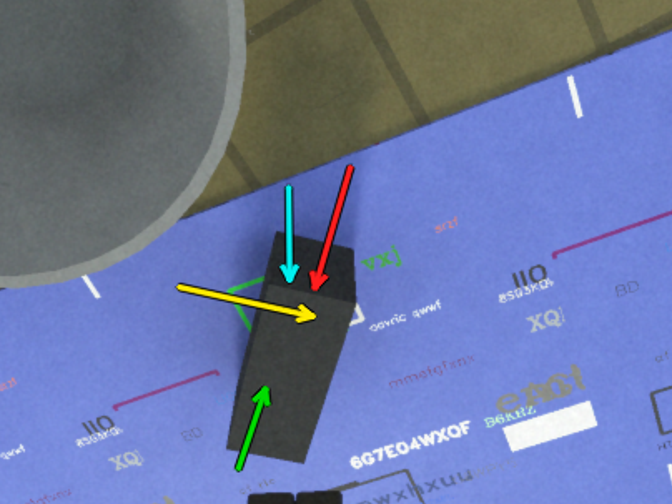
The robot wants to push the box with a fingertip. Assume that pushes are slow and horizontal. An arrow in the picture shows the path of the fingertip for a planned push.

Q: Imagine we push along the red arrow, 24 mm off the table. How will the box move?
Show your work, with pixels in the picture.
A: The push goes from (350, 167) to (315, 287).
In the picture, it goes mostly down.
The center of mass is at (290, 348). Projected to the push's height, it's at (289, 362).
The push's line passes through the center of mass.
Pushing down, through the center of mass, slides it with almost no turn.
Answer: It slides along with almost no turn.
